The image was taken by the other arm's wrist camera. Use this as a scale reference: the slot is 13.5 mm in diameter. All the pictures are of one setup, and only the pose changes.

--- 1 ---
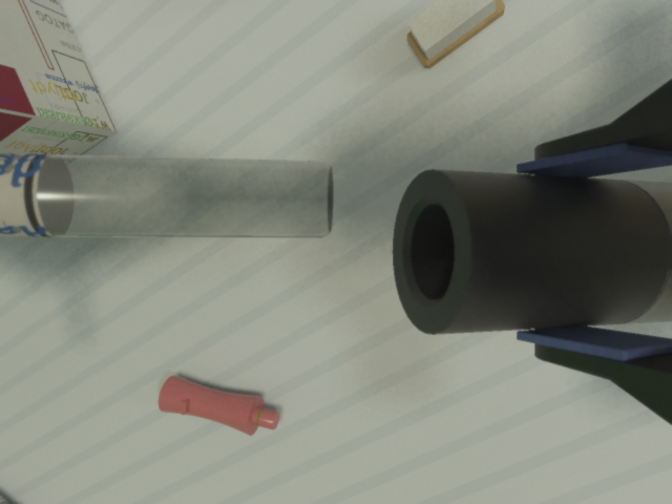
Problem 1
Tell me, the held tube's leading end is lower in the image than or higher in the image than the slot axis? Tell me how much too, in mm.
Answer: Higher, 6.8 mm

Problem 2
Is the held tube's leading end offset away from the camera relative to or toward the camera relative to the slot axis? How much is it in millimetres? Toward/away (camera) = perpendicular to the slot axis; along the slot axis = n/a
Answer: Toward, 1.1 mm
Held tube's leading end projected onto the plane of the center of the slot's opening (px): [430, 203]
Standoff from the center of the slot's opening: 14.4 mm

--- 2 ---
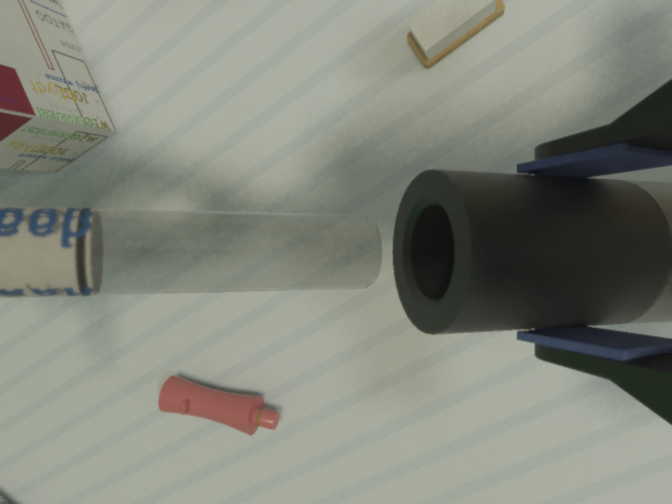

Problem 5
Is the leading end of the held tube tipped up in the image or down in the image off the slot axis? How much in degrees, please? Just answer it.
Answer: 0°

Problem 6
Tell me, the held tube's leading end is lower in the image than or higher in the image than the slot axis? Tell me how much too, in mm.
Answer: 0.0 mm

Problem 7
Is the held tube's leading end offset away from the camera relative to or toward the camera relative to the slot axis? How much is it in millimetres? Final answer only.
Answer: 0.0 mm
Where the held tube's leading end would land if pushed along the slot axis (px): [425, 252]
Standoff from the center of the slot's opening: 8.5 mm

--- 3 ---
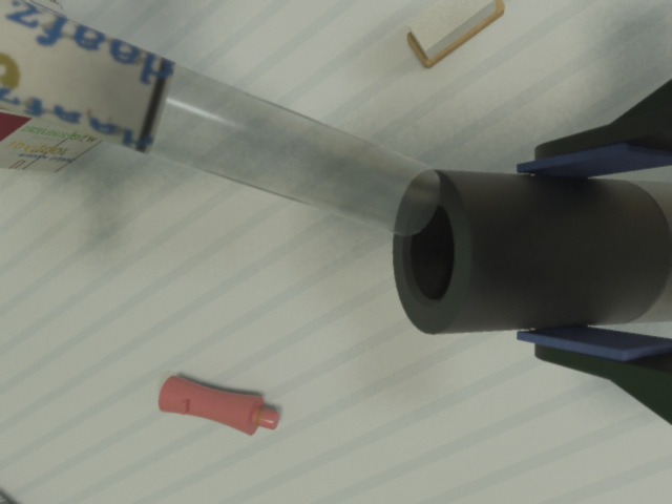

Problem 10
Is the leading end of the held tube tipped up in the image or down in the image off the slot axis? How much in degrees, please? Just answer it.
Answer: Down, 15°

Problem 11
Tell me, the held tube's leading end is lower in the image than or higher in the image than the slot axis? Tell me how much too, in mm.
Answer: Higher, 6.8 mm

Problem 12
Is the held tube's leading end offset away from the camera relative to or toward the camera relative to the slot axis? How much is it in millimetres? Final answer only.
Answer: Toward, 2.6 mm
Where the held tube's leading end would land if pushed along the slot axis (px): [436, 202]
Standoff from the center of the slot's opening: 2.6 mm
